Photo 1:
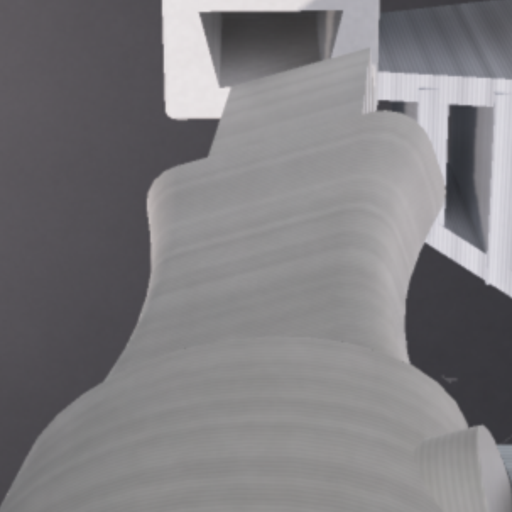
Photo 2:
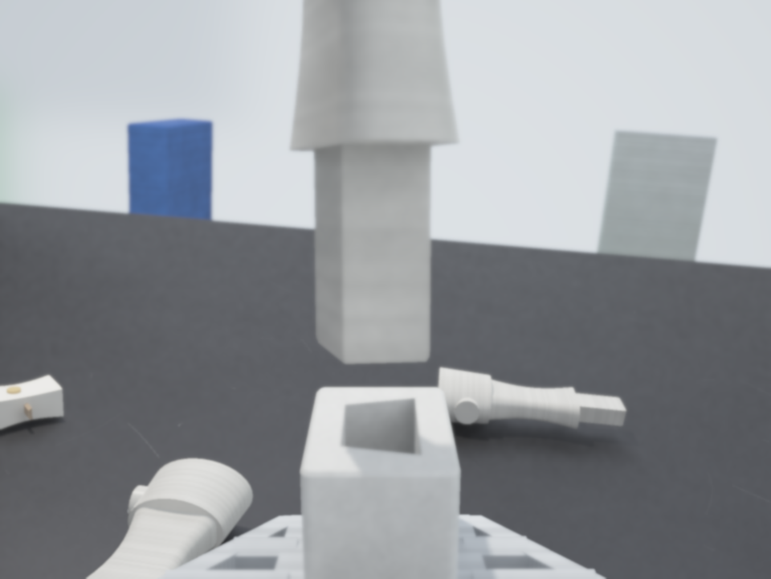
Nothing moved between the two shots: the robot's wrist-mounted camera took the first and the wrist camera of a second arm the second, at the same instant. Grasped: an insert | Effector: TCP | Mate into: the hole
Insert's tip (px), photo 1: [313, 101]
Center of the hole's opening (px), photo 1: [271, 49]
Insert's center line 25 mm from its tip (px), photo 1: [290, 220]
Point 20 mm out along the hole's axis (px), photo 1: [274, 129]
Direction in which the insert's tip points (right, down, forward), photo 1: [0.09, -0.34, 0.94]
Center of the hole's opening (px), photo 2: [380, 424]
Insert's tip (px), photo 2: [366, 349]
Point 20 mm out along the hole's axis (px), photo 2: [380, 252]
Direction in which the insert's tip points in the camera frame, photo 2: [0.00, 0.99, 0.14]
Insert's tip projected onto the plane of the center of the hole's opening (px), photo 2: [367, 440]
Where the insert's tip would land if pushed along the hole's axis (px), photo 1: [309, 61]
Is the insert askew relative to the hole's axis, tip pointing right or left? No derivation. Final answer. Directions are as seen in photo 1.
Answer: Right
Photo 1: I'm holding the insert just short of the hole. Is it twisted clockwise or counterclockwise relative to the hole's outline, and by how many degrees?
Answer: Counterclockwise, 19 degrees.
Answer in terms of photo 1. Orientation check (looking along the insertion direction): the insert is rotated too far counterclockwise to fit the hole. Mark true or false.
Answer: True
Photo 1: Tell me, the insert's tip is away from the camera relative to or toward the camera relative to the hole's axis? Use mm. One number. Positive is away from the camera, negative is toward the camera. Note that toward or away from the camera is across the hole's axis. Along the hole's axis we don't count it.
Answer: 1.7
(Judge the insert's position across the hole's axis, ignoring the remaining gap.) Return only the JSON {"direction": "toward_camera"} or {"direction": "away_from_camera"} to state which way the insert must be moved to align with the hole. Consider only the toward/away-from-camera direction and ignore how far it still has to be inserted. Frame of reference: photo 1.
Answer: {"direction": "toward_camera"}
